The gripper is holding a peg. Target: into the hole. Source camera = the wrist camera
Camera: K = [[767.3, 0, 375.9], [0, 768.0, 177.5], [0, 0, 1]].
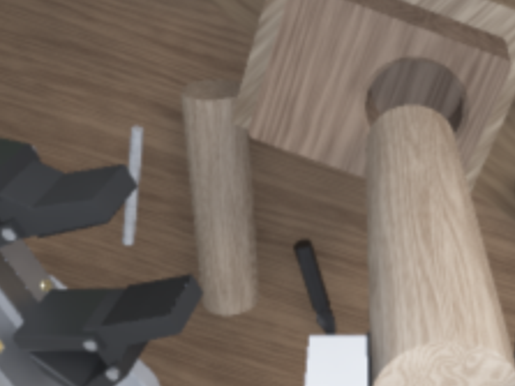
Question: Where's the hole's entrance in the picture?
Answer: (413, 110)
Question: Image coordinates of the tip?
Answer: (410, 146)
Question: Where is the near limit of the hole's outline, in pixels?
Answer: (419, 62)
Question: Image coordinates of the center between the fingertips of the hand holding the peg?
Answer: (441, 365)
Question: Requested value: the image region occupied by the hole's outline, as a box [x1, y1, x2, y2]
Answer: [364, 62, 463, 155]
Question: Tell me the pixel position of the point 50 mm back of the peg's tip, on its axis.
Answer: (421, 226)
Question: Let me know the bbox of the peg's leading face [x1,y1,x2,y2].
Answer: [365, 105, 455, 186]
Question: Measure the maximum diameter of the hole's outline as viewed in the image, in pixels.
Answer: 99 px
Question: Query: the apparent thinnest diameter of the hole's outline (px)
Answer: 93 px
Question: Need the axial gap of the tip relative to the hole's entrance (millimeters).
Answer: 16.7 mm
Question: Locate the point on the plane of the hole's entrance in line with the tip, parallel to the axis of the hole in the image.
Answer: (412, 127)
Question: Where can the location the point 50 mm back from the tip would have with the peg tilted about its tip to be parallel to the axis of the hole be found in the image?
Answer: (402, 220)
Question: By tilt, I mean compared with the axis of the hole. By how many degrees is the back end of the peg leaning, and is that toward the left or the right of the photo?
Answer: 6°, toward the right.
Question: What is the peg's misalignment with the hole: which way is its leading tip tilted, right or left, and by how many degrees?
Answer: Left, 6 degrees
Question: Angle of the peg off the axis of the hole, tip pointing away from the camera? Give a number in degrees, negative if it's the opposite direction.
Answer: -1
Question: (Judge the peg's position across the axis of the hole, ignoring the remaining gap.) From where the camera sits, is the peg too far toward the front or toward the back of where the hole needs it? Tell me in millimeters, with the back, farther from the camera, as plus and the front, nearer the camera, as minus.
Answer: +6.4 mm
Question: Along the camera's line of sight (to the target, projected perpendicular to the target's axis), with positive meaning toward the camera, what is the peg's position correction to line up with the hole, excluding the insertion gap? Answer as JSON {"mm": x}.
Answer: {"mm": 6.4}
